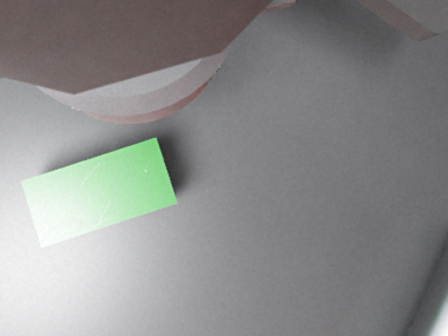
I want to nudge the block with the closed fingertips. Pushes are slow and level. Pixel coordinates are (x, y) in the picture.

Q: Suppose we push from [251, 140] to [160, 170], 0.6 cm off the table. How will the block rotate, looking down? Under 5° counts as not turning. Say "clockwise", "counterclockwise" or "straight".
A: straight
